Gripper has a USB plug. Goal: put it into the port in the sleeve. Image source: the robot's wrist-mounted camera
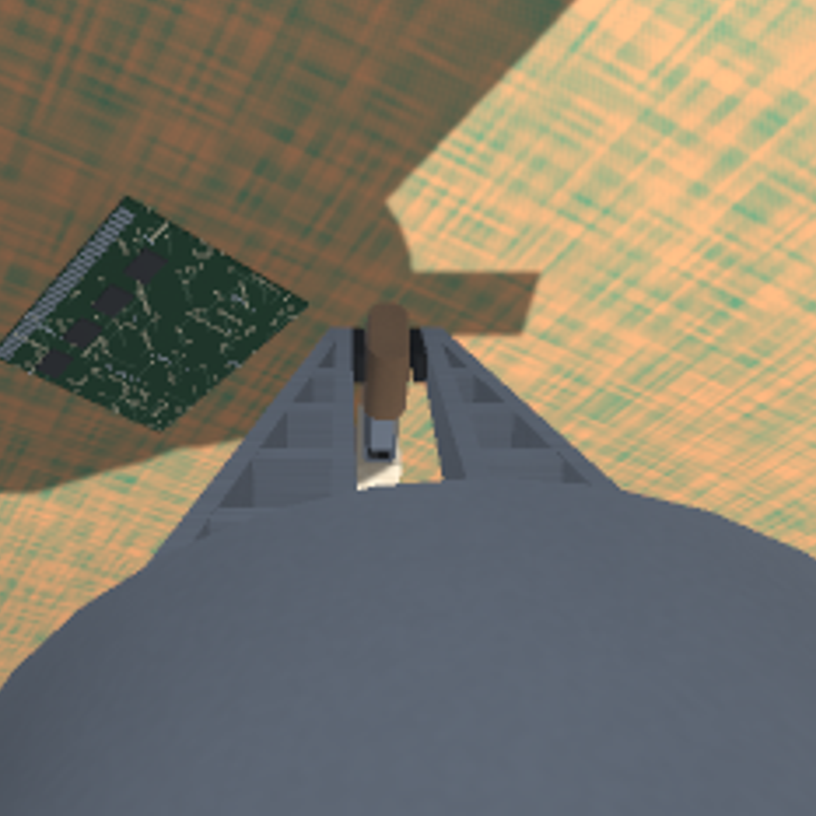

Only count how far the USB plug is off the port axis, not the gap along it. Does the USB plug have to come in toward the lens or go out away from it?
out
